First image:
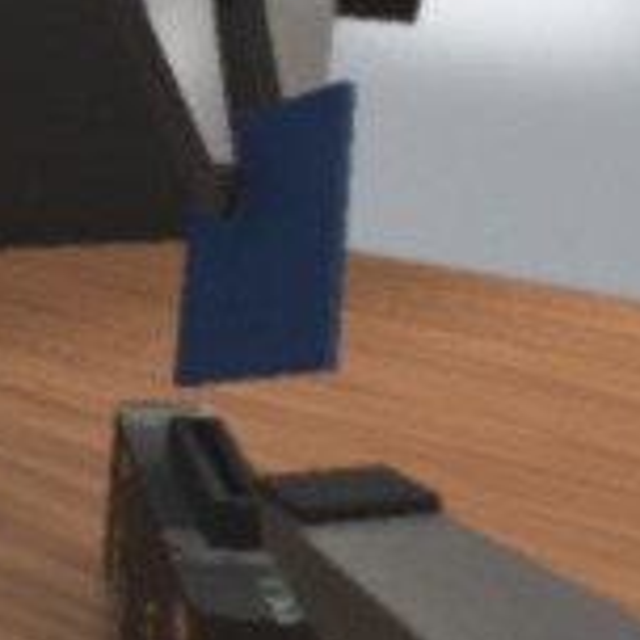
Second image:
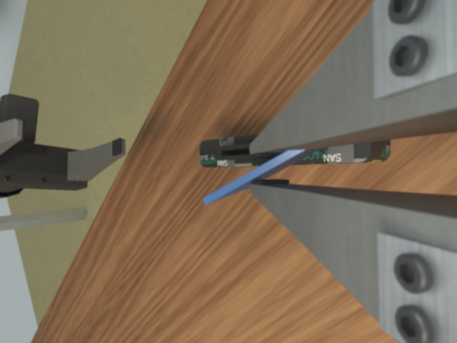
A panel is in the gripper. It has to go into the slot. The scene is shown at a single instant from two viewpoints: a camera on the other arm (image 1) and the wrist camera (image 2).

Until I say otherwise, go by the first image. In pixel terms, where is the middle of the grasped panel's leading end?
(249,379)
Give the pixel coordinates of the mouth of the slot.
(217,454)
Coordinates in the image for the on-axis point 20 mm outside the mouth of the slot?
(226,354)
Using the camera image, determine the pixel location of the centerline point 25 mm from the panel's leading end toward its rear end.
(258,269)
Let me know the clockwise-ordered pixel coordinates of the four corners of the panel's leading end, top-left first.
(171,385), (324,368), (337,371), (184,388)
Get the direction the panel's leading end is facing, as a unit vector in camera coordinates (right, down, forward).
[-0.11, 0.94, -0.32]
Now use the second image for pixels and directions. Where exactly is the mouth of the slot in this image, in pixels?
(248,151)
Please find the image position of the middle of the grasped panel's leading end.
(283,166)
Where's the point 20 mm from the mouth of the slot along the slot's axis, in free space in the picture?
(230,150)
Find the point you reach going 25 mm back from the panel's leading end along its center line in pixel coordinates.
(273,169)
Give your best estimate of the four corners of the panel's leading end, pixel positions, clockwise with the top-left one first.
(246,183), (321,142), (324,147), (248,188)
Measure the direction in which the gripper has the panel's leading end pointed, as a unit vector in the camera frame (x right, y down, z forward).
[0.38, -0.08, 0.92]
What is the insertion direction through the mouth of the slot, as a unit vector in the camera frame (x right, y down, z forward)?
[0.68, -0.02, 0.73]
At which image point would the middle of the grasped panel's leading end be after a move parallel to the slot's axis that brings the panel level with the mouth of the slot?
(289,166)
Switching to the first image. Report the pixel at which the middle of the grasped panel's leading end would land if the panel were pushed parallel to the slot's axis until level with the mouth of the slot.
(246,415)
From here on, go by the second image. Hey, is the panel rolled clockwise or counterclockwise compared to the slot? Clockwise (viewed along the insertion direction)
counterclockwise
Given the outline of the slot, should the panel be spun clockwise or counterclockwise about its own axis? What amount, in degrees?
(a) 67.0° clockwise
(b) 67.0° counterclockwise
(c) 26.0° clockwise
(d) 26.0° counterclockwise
c
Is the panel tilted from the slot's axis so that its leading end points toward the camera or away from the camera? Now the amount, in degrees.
away, 20.5°
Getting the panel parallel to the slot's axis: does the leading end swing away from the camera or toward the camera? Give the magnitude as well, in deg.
toward, 20.5°
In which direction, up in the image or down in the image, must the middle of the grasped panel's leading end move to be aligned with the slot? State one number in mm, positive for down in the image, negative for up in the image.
-10.0
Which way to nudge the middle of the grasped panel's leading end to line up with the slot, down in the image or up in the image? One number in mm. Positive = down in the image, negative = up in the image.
-10.0
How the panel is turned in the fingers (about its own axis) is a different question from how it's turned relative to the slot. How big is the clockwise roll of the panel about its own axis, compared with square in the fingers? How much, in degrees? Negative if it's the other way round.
-26.7
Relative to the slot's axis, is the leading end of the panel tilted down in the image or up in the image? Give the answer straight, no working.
up
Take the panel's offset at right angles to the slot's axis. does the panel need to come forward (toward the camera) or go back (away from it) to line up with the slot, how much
back, 35.1 mm
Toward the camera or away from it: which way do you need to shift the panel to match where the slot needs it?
Away
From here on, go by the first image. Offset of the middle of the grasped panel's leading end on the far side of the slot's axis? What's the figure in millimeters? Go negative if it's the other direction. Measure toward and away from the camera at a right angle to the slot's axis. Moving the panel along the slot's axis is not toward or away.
+36.1
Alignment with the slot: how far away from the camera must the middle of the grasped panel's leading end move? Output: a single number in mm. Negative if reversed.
-36.1
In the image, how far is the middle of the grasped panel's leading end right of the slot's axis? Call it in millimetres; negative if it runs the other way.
+5.2
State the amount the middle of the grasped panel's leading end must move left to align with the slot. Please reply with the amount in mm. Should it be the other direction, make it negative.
+5.2
